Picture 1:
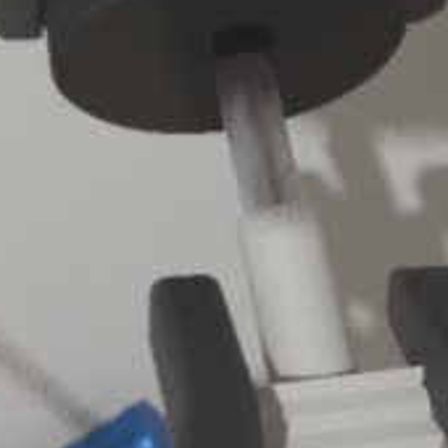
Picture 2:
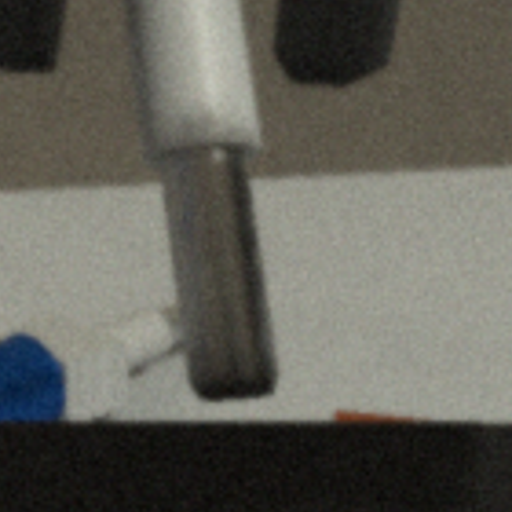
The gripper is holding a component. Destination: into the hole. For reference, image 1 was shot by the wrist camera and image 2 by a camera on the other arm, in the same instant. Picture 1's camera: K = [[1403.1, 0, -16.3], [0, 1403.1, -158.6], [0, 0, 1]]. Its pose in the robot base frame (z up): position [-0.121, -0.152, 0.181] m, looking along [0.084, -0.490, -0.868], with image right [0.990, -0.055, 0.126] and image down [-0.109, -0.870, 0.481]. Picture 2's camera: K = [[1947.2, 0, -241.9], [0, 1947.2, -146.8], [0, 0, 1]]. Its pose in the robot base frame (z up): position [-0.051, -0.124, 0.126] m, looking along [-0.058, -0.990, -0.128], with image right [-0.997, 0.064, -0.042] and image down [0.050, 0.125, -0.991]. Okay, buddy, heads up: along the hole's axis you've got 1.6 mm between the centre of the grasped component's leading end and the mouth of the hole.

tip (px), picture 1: (240, 62)
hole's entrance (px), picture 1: (242, 40)
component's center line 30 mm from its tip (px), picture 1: (313, 377)
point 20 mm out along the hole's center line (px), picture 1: (284, 233)
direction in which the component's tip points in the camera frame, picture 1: [-0.12, -0.85, 0.51]
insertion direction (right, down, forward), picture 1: [-0.07, -0.79, 0.61]
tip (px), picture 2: (236, 396)
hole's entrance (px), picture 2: (239, 422)
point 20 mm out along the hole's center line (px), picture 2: (219, 106)
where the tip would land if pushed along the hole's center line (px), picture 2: (237, 422)
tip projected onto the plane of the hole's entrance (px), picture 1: (237, 48)
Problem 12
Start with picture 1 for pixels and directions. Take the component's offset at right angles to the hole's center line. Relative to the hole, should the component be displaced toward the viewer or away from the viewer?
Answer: Toward the viewer
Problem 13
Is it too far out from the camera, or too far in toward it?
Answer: Too far out from the camera, 1.4 mm.
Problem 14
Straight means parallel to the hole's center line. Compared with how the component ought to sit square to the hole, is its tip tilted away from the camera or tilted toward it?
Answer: Toward it
